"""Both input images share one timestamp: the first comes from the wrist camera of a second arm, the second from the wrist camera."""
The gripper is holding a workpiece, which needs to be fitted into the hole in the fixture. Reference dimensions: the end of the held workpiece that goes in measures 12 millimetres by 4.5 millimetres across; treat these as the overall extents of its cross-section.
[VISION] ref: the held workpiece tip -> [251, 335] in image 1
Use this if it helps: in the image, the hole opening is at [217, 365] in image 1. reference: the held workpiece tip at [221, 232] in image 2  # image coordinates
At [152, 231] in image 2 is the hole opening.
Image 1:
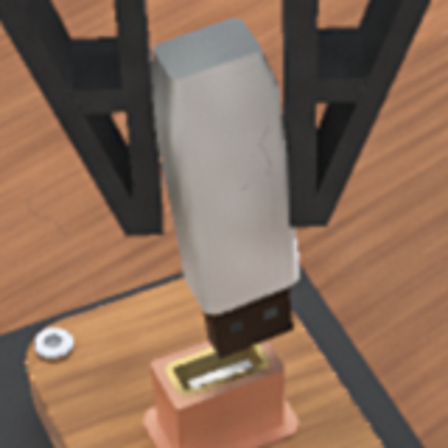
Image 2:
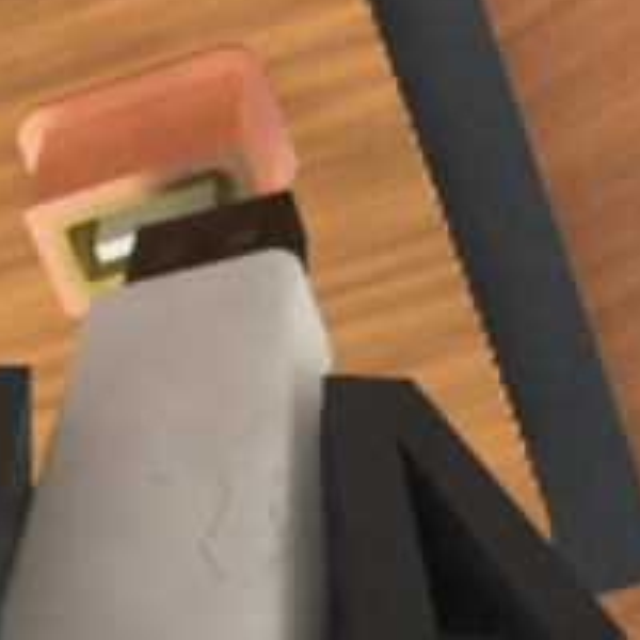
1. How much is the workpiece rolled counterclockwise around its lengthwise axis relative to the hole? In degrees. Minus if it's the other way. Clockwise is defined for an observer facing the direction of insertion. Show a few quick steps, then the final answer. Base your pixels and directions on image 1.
Across its tip, its midline runs from [213, 350] to [288, 321]
Matched to the hole, that would run from [214, 351] to [288, 320]
So it's rolled about 1° clockwise
Answer: -1
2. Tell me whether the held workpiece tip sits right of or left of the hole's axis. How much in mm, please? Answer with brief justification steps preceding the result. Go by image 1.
Tip at [251, 335], hole at [217, 365]
Gap along the axis ≈ 3.6 mm
Pushed straight in, it lands at [251, 352]
Its miss has a component of 34.6 px right
Scale that way ≈ 6.81 px/mm
Offset = 34.6 / 6.81 = 5.1 mm
Answer: Right, 5.1 mm
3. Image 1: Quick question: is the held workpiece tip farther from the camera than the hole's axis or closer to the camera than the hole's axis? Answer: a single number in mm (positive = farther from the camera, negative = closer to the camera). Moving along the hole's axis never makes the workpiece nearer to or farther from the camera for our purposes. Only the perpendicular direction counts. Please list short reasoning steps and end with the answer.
Image 1: tip at [251, 335], hole at [217, 365]
Image 2: tip at [221, 232], hole at [152, 231]
Let g be the gap along the axis, d the offset away from image 1's camera, and s the offset to the right in image 1
s ≈ 5.1 mm
In image 1 it looks 4.1 mm out along the axis: 0.65 g + 0.76 d - 0.01 s = 4.1
In image 2 it looks -0.3 mm out along the axis: 0.5 g - 0.86 d - 0.01 s = -0.3
Solving: g = 3.6 mm, d = 2.4 mm
Answer: 2.4
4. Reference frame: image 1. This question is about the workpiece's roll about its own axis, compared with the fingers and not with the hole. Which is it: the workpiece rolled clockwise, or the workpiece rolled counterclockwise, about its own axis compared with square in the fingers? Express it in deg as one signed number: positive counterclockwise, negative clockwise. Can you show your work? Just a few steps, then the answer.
Across its tip, its midline runs from [213, 350] to [288, 321]
Square in the fingers, that would run from [210, 340] to [292, 331]
So it's rolled about 20° counterclockwise
Answer: 20
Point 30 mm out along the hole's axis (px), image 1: [209, 217]
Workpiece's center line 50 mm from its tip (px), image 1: [208, 62]
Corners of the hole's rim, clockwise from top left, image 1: [171, 368], [249, 339], [264, 363], [185, 392]
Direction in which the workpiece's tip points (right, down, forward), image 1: [0.06, 0.59, 0.81]
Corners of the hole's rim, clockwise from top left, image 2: [62, 228], [219, 177], [242, 235], [87, 284]
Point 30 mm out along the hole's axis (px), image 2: [134, 503]
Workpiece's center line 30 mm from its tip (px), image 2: [181, 515]
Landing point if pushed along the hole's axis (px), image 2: [221, 207]
